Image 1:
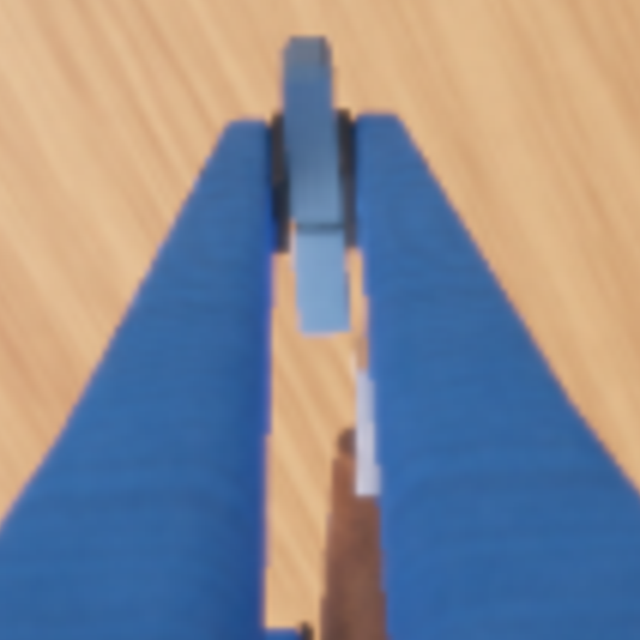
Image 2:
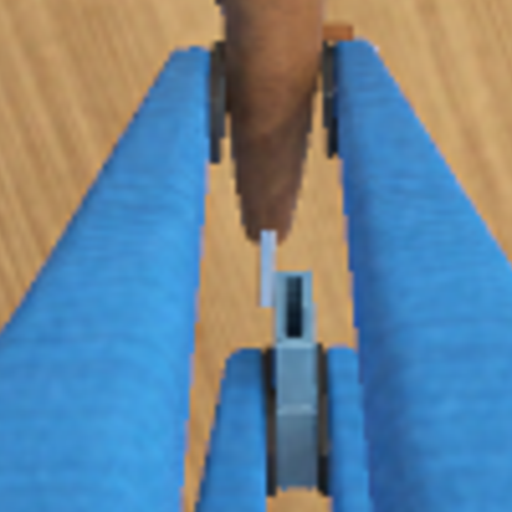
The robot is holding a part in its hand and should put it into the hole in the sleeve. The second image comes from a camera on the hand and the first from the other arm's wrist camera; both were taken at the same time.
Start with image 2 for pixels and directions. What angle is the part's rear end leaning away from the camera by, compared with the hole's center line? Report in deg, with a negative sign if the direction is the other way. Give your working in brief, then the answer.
If it were straight, the part would be seen about 46° from end-on
It's seen about 46° from end-on
Its rear end leans 46 - 46 = 0°
Answer: 0
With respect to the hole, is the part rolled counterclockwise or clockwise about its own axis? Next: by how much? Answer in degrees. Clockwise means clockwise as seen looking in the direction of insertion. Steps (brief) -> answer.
Across its leading end, its midline runs from [258, 278] to [272, 278]
Matched to the hole, that would run from [258, 278] to [272, 278]
So it's rolled about 0°
Answer: 0°
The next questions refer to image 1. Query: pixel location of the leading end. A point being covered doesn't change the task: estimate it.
[363, 352]
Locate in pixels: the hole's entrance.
[325, 310]
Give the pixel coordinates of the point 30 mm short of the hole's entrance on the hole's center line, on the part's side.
[348, 630]
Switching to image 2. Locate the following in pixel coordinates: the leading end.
[265, 278]
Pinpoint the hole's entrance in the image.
[293, 305]
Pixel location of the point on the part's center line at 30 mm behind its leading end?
[271, 68]
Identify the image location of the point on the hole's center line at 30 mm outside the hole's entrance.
[290, 99]
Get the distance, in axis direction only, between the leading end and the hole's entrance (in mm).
4.1 mm
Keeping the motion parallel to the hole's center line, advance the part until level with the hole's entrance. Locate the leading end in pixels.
[265, 305]
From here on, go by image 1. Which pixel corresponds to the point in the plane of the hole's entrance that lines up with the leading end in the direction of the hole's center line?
[360, 307]
